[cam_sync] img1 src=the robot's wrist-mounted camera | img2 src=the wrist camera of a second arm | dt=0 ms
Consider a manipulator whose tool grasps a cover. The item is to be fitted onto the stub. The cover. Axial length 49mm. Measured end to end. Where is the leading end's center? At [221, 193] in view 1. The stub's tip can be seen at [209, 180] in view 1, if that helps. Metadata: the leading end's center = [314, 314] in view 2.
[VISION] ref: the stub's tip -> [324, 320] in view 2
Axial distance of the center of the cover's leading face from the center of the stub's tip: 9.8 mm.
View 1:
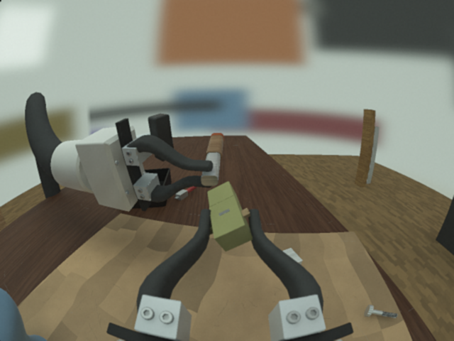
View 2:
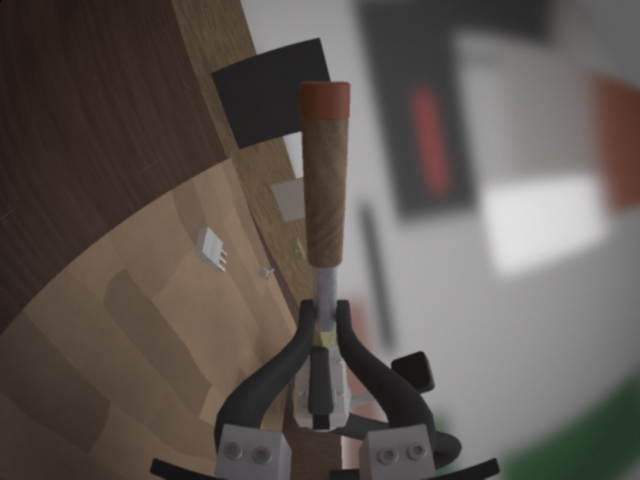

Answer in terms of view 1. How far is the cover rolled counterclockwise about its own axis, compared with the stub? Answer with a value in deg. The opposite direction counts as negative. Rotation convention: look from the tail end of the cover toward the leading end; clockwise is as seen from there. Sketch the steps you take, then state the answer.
Across its leading end, its midline runs from [211, 198] to [232, 187]
Matched to the stub, that would run from [210, 194] to [233, 191]
So it's rolled about 24° counterclockwise
Answer: 24
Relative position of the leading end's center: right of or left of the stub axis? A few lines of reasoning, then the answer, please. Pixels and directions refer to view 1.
Leading end at [221, 193], stub at [209, 180]
Gap along the axis ≈ 9.8 mm
Pushed straight on, it lands at [222, 186]
Its miss has a component of 13.4 px right
Scale that way ≈ 1.2 px/mm
Offset = 13.4 / 1.2 = 11.2 mm
Answer: right
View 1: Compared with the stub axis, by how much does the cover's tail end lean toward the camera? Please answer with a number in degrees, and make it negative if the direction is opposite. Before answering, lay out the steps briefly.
Leading end at [221, 193]
30 mm back along its center line: [228, 217]
If it were straight, that would be at [220, 220]
The difference has a component of 3.3 px toward the camera
At about 1.04 px/mm, that's 3.3 / 1.04 = 3.2 mm
Its tail end leans asin(3.2 / 30) = 6° that way, so its leading end points away from the camera
Answer: 6
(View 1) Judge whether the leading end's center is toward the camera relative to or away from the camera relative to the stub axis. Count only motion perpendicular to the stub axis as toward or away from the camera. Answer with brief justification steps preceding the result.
View 1: leading end at [221, 193], stub at [209, 180]
View 2: leading end at [314, 314], stub at [324, 320]
Let g be the gap along the axis, d the offset away from view 1's camera, and s the offset to the right in view 1
s ≈ 11.2 mm
In view 1 it looks 8.2 mm out along the axis: 0.56 g + 0.82 d - 0.06 s = 8.2
In view 2 it looks -5.6 mm across the axis (right is positive): -0.99 d - 0.15 s = -5.6
Solving: g = 10.0 mm, d = 4.0 mm
Answer: away
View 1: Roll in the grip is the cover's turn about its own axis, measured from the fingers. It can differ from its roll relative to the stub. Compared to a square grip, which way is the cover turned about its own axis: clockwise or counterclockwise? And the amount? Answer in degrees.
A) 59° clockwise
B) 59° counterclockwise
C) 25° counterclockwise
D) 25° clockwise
C
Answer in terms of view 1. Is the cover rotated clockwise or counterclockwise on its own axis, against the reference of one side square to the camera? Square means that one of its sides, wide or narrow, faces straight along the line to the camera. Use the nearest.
counterclockwise
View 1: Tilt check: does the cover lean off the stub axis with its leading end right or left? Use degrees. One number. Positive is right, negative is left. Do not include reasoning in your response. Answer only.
-10
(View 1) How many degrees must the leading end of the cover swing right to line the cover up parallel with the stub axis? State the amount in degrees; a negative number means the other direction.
10
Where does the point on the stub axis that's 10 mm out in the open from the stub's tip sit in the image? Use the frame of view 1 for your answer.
[208, 187]
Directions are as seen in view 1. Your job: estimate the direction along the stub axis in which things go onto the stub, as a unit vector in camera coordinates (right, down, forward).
[0.00, -0.51, 0.86]
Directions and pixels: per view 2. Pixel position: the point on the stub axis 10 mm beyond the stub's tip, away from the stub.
[324, 330]
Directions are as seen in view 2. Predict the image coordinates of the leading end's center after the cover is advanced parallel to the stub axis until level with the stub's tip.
[314, 304]
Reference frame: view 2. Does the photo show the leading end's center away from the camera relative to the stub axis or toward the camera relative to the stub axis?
away
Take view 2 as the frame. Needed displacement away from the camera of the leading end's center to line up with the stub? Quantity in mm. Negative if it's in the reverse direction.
-10.6
